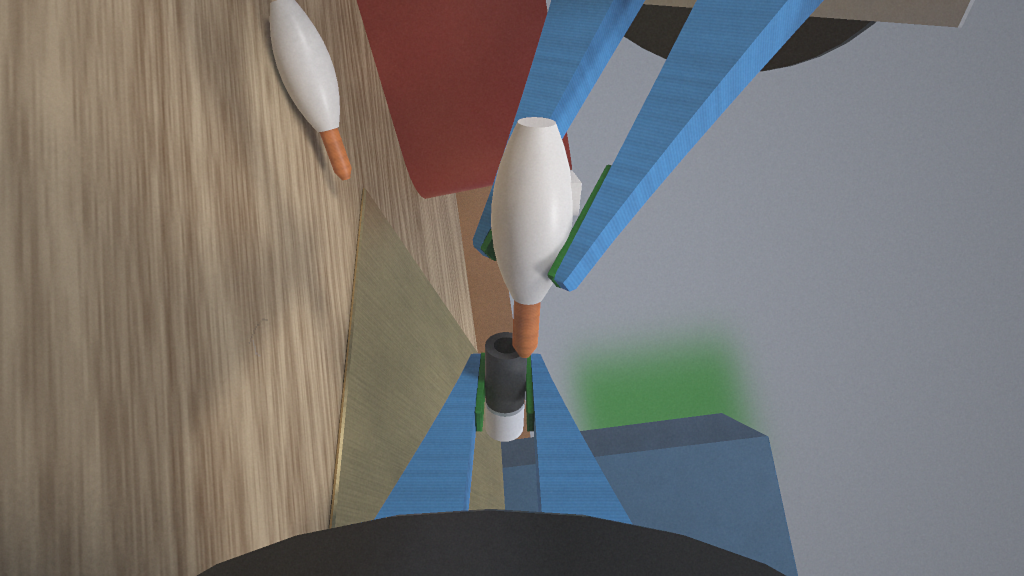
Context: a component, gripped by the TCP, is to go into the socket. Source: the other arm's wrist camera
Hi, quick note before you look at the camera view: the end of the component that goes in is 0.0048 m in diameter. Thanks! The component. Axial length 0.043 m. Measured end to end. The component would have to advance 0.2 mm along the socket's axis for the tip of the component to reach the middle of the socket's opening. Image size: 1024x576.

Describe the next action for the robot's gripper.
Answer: Shift the component 3.5 mm left and 2.6 mm farther from the camera. Then guide it straight in.
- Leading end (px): (524, 354)
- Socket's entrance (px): (506, 345)
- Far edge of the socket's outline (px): (507, 337)
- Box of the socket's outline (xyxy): [493, 337, 519, 353]
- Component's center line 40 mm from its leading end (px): (535, 145)
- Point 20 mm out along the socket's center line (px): (508, 255)
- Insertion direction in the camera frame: [-0.03, 0.84, 0.54]
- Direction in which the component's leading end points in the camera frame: [-0.03, 0.84, 0.54]
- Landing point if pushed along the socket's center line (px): (524, 354)
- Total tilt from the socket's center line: 0 deg
